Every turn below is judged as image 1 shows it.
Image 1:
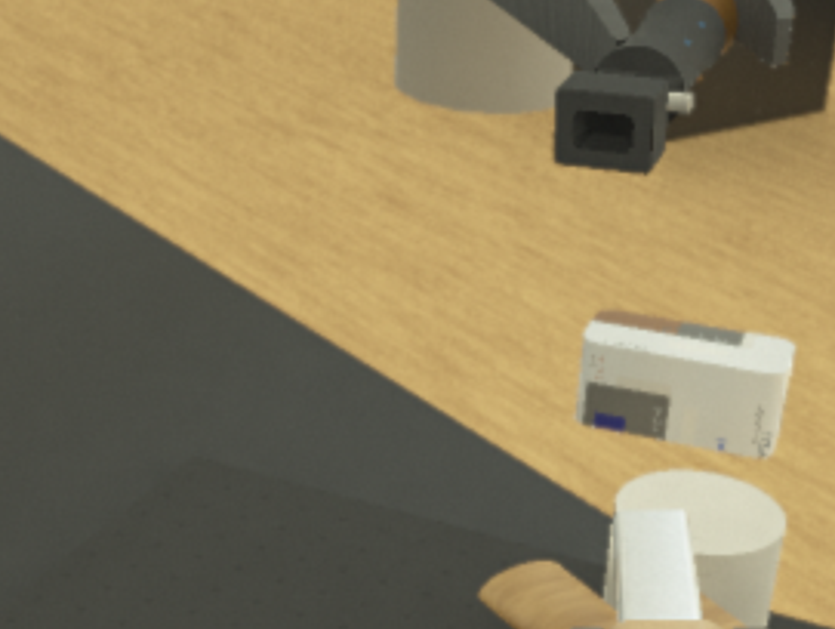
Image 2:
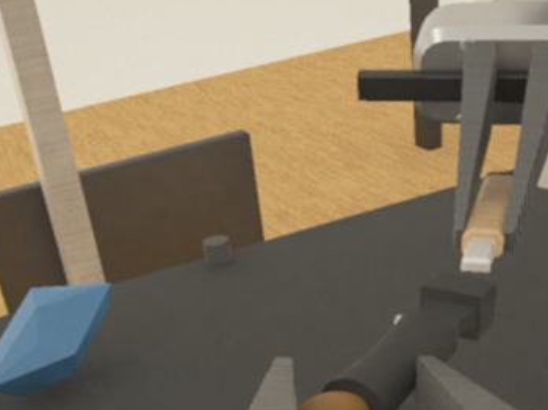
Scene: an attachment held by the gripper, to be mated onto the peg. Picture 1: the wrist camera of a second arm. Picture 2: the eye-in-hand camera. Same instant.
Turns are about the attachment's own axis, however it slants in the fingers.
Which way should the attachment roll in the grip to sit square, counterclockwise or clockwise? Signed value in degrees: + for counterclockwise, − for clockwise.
3.9
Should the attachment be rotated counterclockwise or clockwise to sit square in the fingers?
counterclockwise
